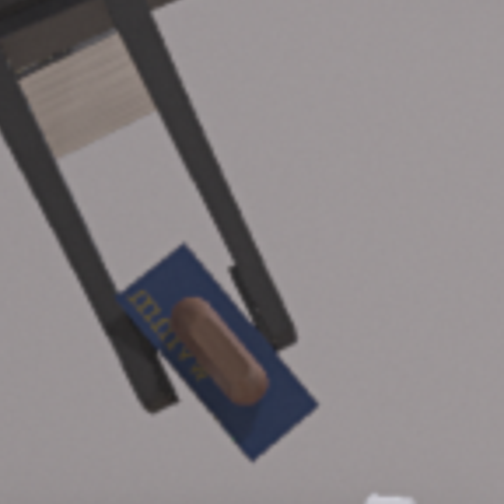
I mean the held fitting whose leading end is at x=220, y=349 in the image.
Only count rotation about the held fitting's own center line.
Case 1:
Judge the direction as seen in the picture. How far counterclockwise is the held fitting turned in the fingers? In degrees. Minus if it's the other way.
+13
